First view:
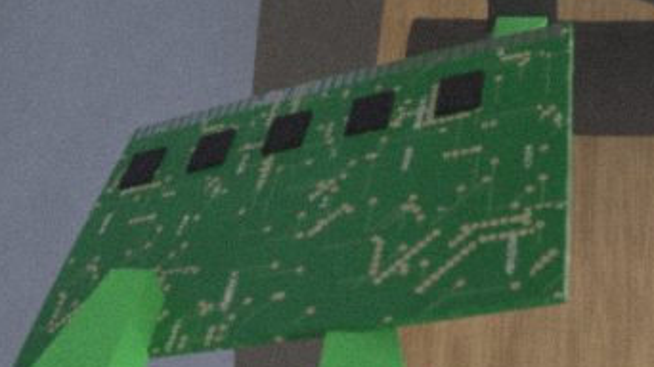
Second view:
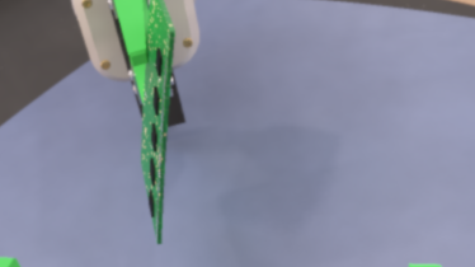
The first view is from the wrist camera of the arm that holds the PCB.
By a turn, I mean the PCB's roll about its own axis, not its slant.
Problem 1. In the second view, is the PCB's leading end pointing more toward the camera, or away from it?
Toward
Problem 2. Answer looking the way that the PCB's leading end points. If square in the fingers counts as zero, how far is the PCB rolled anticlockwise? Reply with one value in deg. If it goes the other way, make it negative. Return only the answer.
16.9
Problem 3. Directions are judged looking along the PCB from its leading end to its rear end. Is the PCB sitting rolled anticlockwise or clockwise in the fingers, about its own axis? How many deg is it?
16.9° clockwise
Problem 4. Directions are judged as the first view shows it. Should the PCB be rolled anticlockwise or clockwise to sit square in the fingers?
Clockwise
